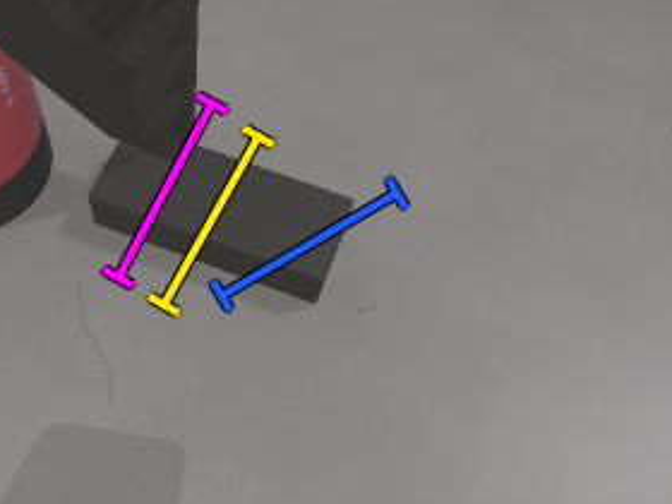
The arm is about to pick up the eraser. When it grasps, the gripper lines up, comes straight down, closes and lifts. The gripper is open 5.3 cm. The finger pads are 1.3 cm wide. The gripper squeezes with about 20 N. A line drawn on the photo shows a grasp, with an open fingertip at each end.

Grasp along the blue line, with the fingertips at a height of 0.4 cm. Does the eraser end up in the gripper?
Yes.
